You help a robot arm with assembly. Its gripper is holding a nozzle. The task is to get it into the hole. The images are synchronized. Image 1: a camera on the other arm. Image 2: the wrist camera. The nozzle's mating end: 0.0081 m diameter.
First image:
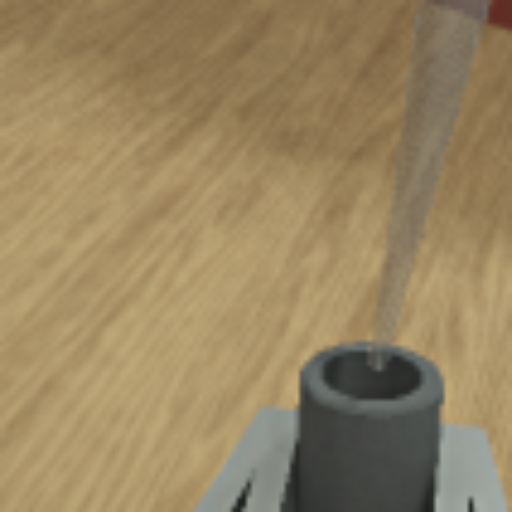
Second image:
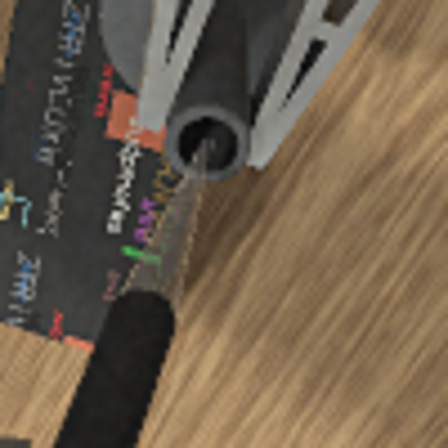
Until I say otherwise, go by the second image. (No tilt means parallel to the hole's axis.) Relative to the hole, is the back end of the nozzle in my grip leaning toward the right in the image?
No

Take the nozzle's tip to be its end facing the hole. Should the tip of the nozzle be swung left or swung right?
It should be swung left.

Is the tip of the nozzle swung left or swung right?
It's swung right.

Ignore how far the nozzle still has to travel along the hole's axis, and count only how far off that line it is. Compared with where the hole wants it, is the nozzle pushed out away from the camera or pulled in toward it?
Pulled in

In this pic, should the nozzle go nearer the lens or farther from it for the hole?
Farther
